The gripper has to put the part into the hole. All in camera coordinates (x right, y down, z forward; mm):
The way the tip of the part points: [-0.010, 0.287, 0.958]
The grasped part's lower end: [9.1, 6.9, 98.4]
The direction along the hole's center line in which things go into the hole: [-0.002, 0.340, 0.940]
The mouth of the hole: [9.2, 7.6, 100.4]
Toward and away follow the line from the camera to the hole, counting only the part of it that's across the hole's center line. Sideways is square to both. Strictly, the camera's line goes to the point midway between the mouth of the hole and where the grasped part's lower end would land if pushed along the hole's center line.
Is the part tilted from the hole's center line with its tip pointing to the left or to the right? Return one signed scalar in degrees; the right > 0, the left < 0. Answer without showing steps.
-1
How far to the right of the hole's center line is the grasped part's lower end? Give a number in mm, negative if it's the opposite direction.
-0.1
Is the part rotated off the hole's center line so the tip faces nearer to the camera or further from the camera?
Further
